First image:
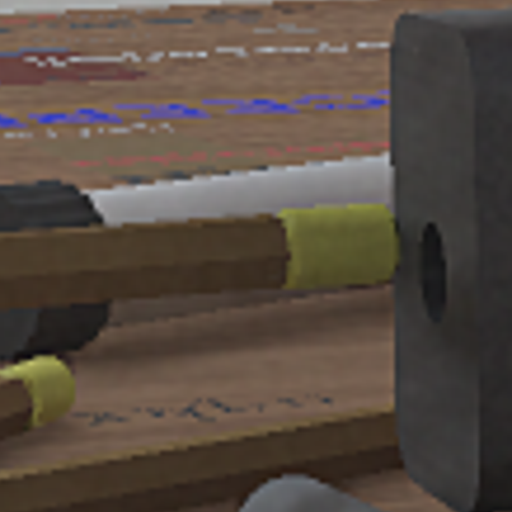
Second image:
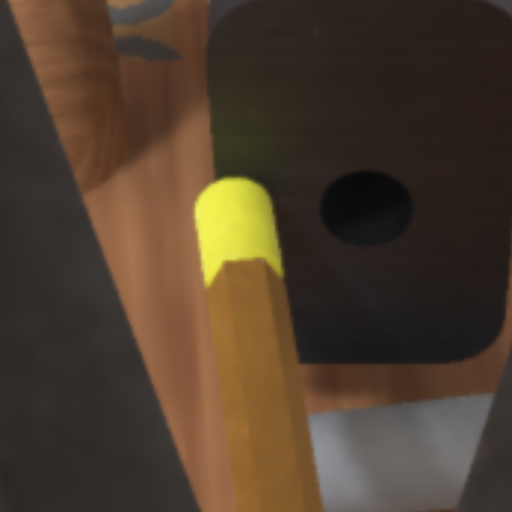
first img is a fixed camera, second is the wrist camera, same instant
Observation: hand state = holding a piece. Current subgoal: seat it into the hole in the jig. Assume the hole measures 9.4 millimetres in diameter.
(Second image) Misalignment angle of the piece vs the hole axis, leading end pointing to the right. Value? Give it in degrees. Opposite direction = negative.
-8.1
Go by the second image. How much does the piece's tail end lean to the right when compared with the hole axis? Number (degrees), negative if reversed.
8.1
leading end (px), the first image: [391, 242]
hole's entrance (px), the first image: [433, 273]
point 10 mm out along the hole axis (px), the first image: [328, 279]
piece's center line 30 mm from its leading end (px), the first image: [92, 264]
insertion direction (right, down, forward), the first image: [0.96, -0.05, 0.26]
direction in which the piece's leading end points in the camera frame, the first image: [0.92, -0.06, 0.39]
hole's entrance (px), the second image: [366, 209]
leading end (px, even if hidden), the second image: [232, 203]
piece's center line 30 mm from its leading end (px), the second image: [267, 426]
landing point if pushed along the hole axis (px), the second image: [232, 199]
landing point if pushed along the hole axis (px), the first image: [396, 241]
